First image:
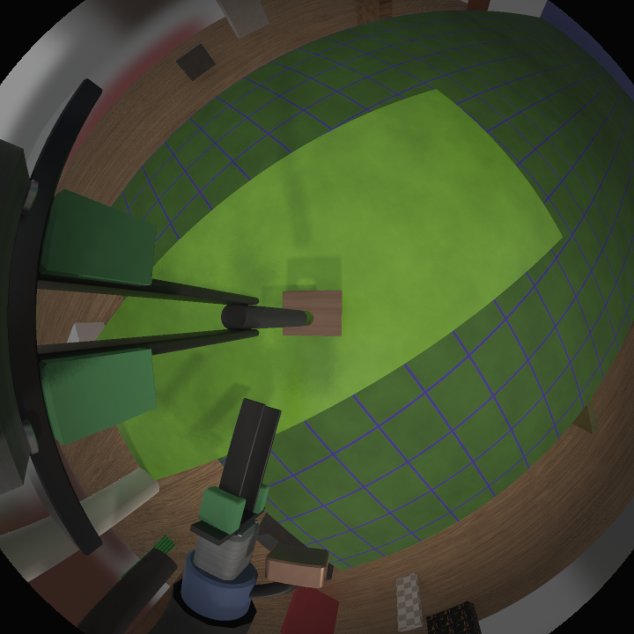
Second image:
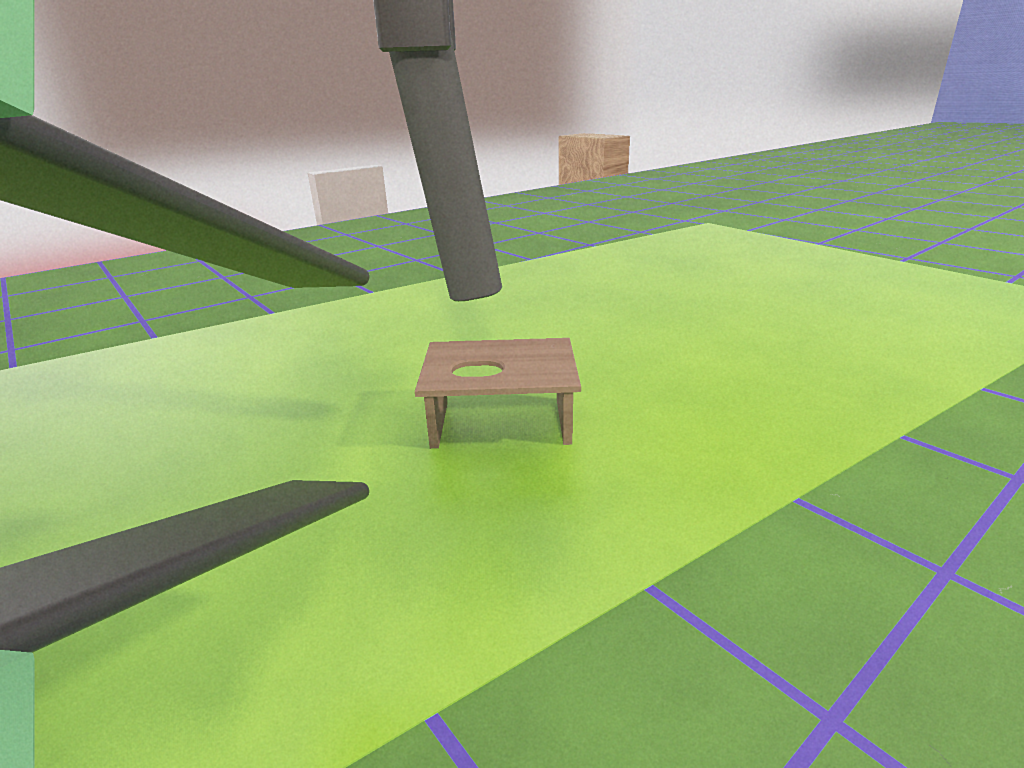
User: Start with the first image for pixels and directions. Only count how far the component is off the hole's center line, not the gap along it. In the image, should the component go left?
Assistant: Yes

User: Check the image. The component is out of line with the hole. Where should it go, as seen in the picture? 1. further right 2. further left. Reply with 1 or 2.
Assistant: 2

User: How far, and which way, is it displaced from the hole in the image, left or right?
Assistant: 1 mm right

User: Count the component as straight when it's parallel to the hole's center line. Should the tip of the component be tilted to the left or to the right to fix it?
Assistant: The tip should be tilted to the left.
